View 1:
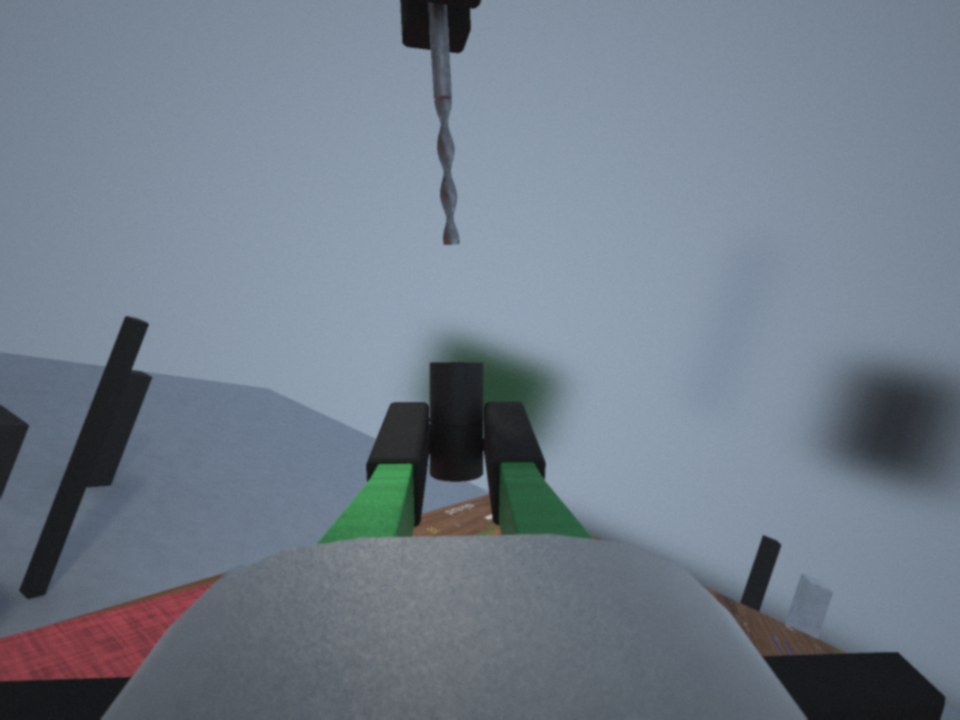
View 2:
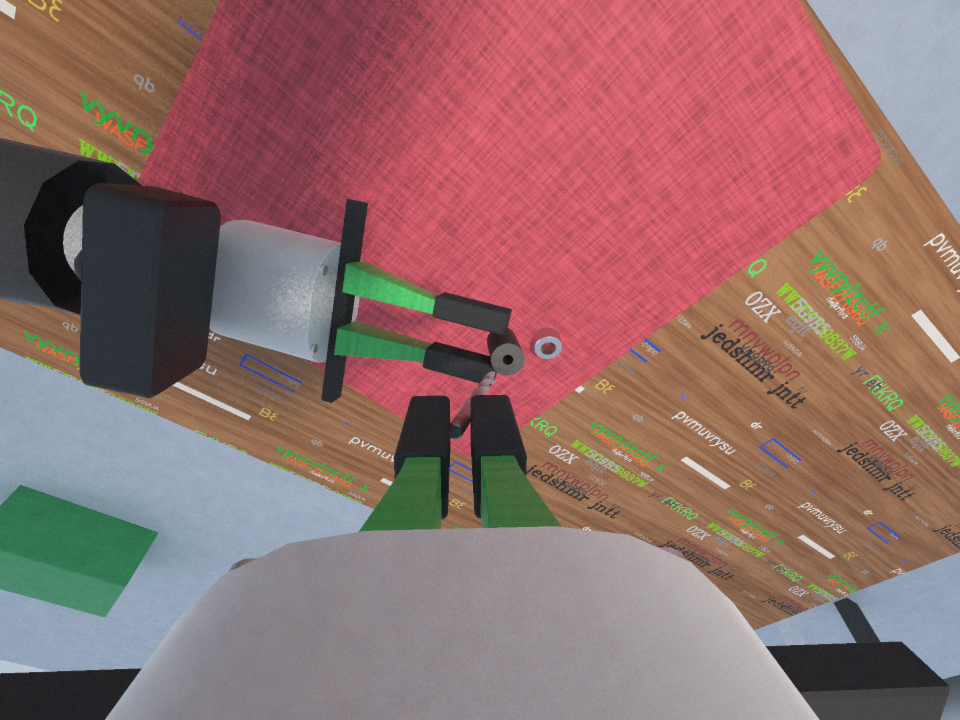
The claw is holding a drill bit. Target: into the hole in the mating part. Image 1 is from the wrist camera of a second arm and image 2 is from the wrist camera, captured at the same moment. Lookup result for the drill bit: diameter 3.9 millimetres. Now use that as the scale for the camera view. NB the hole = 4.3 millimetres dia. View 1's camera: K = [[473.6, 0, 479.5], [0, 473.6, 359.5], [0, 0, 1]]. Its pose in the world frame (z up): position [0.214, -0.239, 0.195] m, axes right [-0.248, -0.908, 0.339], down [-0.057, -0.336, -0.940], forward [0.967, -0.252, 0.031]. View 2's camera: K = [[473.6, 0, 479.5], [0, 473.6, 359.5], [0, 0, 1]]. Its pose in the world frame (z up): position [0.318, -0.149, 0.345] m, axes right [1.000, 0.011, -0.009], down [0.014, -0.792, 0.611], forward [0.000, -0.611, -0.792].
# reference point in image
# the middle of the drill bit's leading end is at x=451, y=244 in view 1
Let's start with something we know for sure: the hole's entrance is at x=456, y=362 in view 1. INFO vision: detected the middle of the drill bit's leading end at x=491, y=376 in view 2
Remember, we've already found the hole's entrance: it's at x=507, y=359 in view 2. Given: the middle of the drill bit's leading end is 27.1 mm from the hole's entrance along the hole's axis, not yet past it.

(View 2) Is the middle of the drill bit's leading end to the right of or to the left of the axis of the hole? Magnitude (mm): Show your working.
Leading end at x=491, y=376, hole at x=507, y=359
Gap along the axis ≈ 27.1 mm
Pushed straight in, it lands at x=486, y=352
Its miss has a component of 18.6 px left
Scale that way ≈ 2.53 px/mm
Offset = 18.6 / 2.53 = 7.4 mm
Answer: 7.4 mm left
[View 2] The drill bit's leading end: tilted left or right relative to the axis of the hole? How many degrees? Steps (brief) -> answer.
Leading end at x=491, y=376
50 mm back along its center line: x=459, y=424
If it were straight, that would be at x=506, y=447
The difference has a component of 39.2 px left
At about 4.18 px/mm, that's 39.2 / 4.18 = 9.4 mm
Its rear end leans asin(9.4 / 50) = 11° that way, so its leading end points right
Answer: 11° right
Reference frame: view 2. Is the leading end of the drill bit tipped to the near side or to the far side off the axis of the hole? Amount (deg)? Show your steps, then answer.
Leading end at x=491, y=376
50 mm back along its center line: x=459, y=424
If it were straight, that would be at x=506, y=447
The difference has a component of 30.5 px to the near side
At about 3.78 px/mm, that's 30.5 / 3.78 = 8.1 mm
Its rear end leans asin(8.1 / 50) = 9° that way, so its leading end points to the far side
Answer: 9° to the far side
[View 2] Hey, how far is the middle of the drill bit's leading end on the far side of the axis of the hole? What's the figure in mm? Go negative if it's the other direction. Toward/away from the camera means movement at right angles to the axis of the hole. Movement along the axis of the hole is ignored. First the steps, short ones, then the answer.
View 2: leading end at x=491, y=376, hole at x=507, y=359
View 1: leading end at x=451, y=244, hole at x=456, y=362
Let g be the gap along the axis, d the offset away from view 2's camera, and s the offset to the right in view 2
s ≈ -7.4 mm
In view 2 it looks 3.5 mm out along the axis: 0.32 g + 0.94 d + 0.06 s = 3.5
In view 1 it looks 27.0 mm out along the axis: 1.0 g + 0.01 d + 0.01 s = 27.0
Solving: g = 27.1 mm, d = -5.0 mm
Answer: -5.0
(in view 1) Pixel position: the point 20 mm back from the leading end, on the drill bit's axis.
x=446, y=150
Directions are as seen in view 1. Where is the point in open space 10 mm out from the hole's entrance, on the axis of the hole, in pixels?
x=456, y=322
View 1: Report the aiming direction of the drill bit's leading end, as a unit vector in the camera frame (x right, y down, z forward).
[0.05, 0.97, 0.25]
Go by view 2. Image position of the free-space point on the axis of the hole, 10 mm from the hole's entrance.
x=510, y=367
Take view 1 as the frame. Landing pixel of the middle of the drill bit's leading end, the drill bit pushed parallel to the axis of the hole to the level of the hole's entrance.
x=451, y=362
